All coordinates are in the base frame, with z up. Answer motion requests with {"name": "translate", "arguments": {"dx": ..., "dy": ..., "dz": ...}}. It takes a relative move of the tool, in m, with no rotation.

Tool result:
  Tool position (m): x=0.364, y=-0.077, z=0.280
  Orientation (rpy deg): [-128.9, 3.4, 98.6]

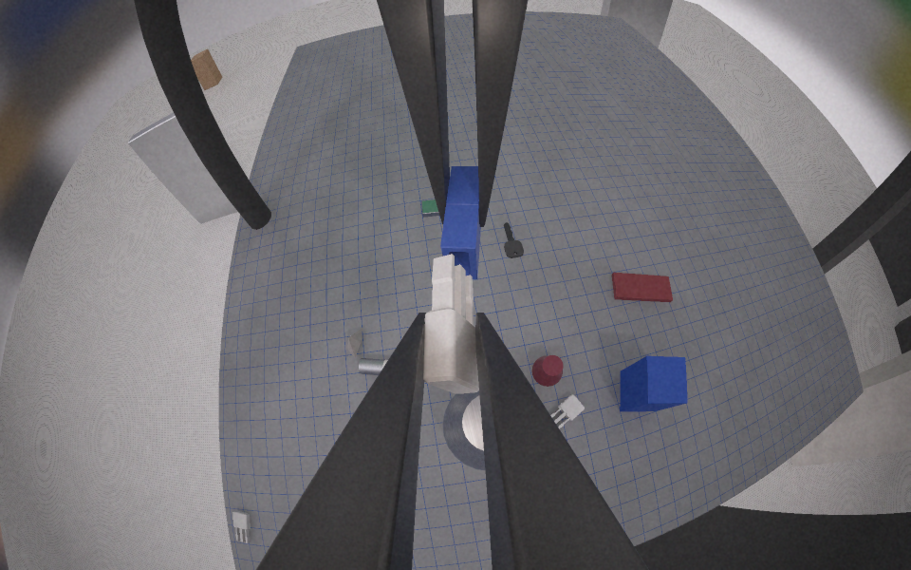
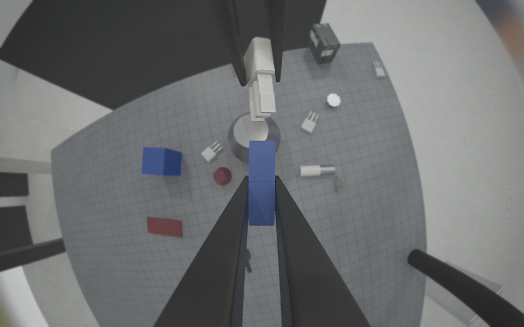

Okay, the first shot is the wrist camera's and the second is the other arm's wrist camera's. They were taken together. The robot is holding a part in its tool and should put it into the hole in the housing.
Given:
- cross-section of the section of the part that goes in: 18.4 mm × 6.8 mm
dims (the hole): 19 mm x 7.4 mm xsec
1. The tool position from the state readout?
x=0.364, y=-0.077, z=0.280
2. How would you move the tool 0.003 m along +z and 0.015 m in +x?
{"name": "translate", "arguments": {"dx": 0.015, "dy": 0.000, "dz": 0.003}}
